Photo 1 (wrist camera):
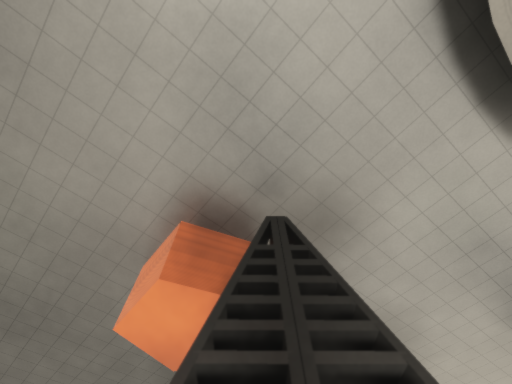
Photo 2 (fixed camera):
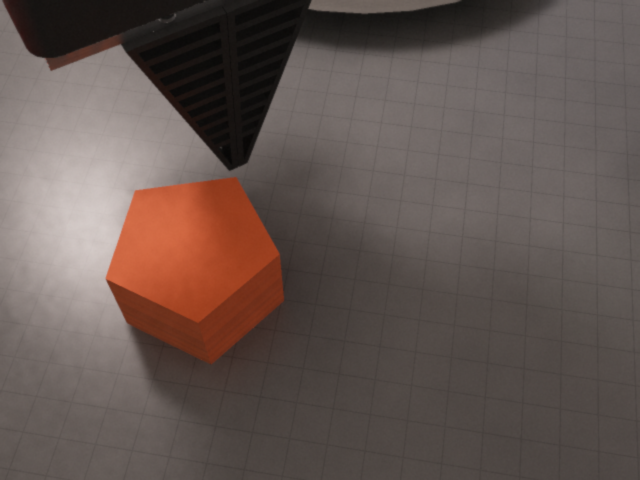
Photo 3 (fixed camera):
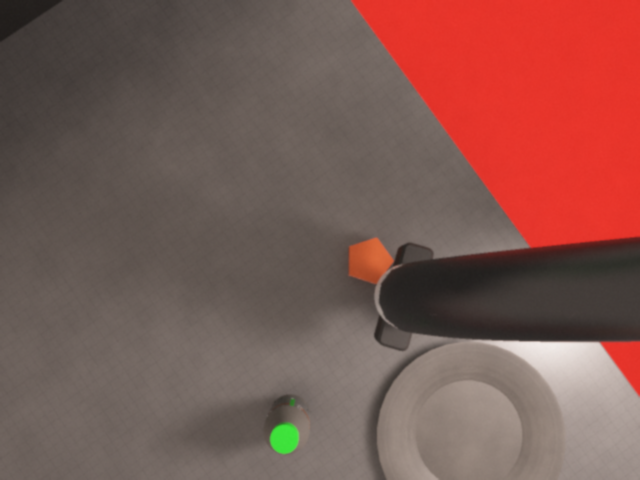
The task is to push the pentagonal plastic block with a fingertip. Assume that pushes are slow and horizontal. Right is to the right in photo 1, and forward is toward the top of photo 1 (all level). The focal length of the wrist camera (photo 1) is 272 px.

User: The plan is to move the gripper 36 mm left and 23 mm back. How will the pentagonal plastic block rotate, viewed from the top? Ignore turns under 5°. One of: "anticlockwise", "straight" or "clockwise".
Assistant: anticlockwise
